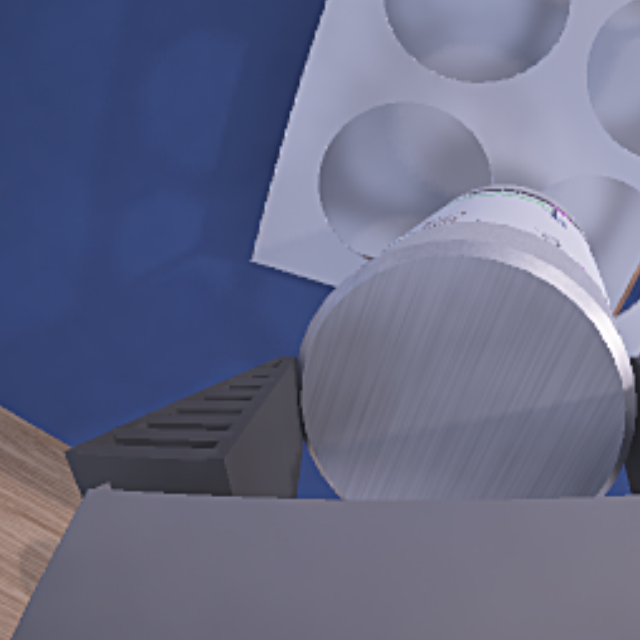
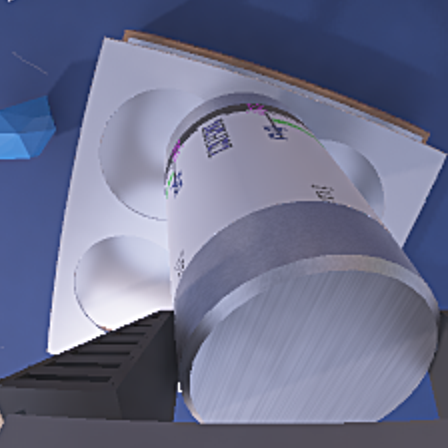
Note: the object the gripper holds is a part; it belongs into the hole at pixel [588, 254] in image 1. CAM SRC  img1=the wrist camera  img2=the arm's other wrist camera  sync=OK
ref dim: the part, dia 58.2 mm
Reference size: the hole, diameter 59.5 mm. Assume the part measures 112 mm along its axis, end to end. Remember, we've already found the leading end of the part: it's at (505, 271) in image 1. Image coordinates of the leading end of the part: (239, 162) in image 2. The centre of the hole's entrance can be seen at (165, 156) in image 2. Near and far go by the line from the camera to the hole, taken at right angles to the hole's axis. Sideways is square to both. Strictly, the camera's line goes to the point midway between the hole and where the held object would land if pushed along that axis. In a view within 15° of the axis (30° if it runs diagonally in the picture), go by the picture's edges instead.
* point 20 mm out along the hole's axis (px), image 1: (602, 276)
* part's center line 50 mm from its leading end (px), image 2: (263, 225)
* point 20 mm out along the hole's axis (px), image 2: (155, 167)
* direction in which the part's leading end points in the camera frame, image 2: [-0.20, -0.65, 0.73]
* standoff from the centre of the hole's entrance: 17 mm
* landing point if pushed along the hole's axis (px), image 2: (241, 153)
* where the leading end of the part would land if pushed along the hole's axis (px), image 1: (499, 253)
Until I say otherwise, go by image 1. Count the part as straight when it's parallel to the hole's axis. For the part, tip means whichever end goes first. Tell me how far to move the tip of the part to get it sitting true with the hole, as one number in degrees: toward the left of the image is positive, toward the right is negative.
5°
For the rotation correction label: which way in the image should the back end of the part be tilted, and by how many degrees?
Right, 5°
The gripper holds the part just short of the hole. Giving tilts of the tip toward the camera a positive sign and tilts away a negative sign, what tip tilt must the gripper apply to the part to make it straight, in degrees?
+14°
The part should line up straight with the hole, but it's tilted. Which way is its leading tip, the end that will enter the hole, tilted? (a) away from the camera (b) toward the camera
a
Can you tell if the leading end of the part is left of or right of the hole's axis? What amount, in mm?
left, 29 mm
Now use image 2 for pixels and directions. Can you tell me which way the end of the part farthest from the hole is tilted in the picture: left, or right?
Right
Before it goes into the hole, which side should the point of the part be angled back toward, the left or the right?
It should be angled back toward the right.
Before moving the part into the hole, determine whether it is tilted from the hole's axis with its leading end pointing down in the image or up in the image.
up
